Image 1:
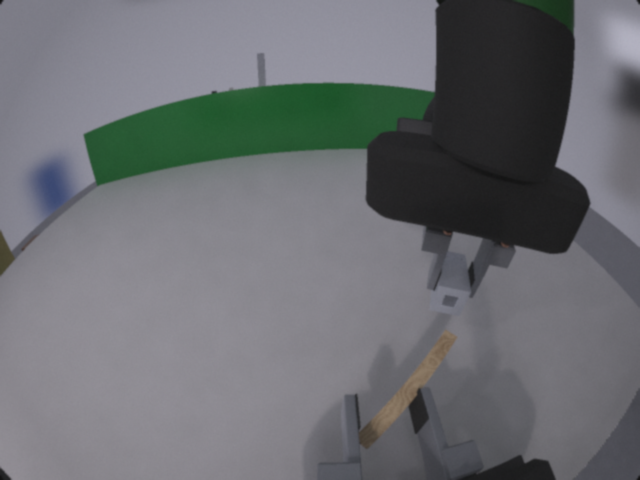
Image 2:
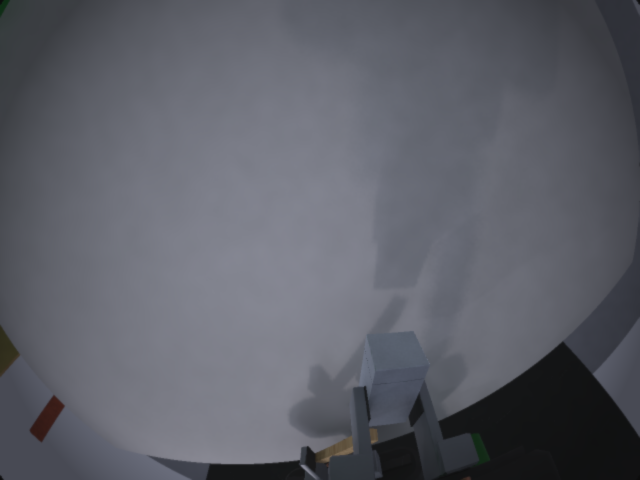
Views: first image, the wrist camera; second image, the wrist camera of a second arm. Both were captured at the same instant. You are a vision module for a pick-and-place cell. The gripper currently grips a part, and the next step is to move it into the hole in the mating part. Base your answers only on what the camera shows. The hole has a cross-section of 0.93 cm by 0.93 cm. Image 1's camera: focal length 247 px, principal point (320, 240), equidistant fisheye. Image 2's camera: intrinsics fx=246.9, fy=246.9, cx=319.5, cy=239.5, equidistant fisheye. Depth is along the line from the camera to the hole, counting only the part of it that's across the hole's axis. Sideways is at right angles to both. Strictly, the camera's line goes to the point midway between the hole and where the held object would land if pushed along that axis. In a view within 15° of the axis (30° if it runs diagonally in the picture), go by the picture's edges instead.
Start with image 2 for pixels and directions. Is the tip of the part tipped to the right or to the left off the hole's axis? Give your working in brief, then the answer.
Tip at (371, 434)
50 mm back along its center line: (333, 452)
If it were straight, that would be at (361, 461)
The difference has a component of 29.4 px to the left
At about 1.31 px/mm, that's 29.4 / 1.31 = 22.4 mm
Its tail end leans asin(22.4 / 50) = 27° that way, so its tip points to the right
Answer: Right
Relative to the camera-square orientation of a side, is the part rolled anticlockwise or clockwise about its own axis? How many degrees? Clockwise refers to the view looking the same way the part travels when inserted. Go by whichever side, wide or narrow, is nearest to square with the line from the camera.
Anticlockwise, 30°
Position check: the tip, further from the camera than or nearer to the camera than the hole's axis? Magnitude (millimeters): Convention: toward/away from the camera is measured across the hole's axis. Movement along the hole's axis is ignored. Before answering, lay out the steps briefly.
Image 2: tip at (371, 434), hole at (380, 407)
Image 1: tip at (449, 337), hole at (449, 301)
Let g be the gap along the axis, d the offset away from image 2's camera, and s the offset to the right in image 2
s ≈ 0.0 mm
In image 2 it looks 18.3 mm out along the axis: 0.57 g - 0.82 d = 18.3
In image 1 it looks 20.2 mm out along the axis: 0.68 g + 0.73 d - 0.05 s = 20.2
Solving: g = 30.7 mm, d = -1.0 mm
Answer: Nearer, 1.0 mm
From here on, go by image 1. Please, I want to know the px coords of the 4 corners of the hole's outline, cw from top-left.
(445, 295), (458, 297), (454, 307), (441, 305)
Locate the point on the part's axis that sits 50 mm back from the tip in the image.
(396, 406)
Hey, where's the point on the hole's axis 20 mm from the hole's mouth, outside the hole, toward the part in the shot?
(449, 324)
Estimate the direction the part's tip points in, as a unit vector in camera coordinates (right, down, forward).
[0.73, -0.47, 0.49]
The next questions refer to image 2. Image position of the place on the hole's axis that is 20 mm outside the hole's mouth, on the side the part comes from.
(375, 425)
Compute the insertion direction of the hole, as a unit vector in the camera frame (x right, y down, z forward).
[0.00, -0.95, -0.31]
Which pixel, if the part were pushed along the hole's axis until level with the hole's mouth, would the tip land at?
(380, 409)
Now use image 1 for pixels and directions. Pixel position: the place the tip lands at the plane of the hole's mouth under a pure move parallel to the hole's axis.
(449, 300)
